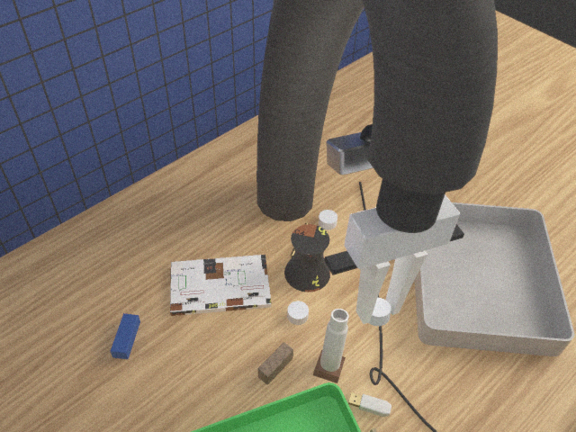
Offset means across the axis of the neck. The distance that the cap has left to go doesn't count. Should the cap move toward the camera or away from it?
away

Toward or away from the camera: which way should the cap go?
Away from the camera

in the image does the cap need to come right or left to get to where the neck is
left

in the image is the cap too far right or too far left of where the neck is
too far right
